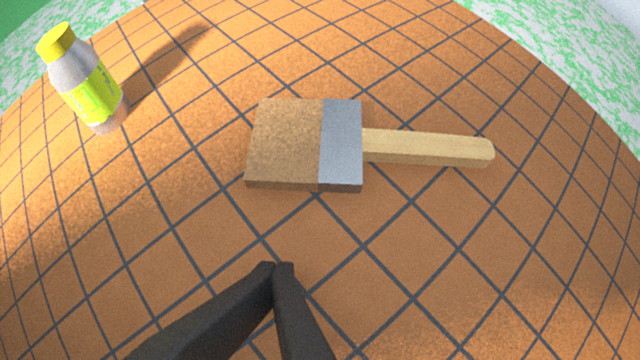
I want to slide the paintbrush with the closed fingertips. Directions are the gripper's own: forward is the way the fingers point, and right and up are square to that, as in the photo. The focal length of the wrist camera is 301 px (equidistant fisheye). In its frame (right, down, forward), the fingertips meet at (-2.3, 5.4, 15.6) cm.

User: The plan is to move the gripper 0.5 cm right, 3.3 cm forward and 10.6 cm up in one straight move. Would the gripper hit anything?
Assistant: No.

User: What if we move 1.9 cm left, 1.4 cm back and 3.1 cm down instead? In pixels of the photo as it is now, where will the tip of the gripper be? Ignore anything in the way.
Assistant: (241, 337)

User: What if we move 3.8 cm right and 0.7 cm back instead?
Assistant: (347, 286)
